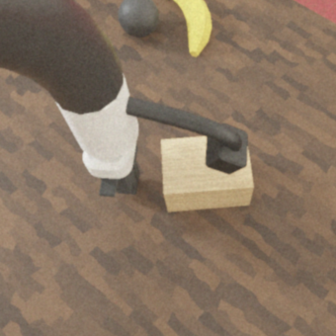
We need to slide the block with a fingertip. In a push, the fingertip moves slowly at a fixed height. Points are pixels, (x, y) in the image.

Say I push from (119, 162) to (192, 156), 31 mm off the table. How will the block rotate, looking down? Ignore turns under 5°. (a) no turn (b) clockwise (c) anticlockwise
b
